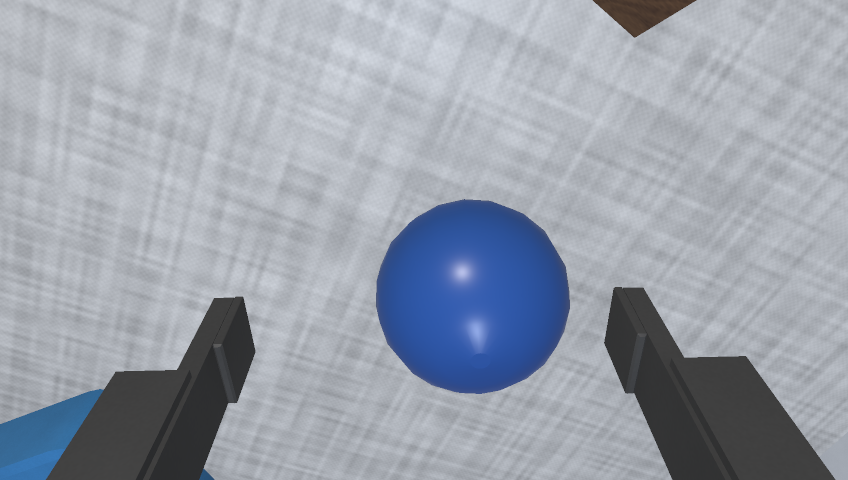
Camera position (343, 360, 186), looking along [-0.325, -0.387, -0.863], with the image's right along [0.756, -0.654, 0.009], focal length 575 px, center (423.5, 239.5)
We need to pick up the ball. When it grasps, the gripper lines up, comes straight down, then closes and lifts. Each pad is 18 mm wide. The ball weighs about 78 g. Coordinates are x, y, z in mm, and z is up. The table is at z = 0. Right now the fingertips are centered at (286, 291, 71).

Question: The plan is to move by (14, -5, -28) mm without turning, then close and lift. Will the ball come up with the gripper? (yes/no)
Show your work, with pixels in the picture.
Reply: Open fingertips: (320, 247) and (632, 239)
Their height above the table: 43 mm
Way in: clear.
The fingers overlap it by 14 mm from their tips.
They meet a corner or a slope.
That's too steep for friction to hold.
Answer: no
